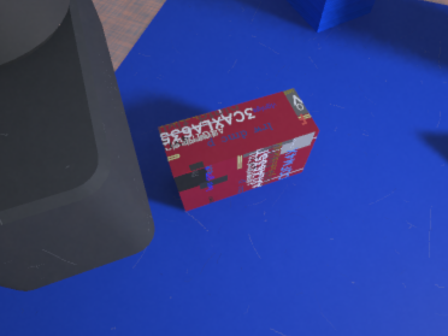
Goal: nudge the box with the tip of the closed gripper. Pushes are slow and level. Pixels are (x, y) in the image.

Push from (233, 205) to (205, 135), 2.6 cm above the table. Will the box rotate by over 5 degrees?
Yes.
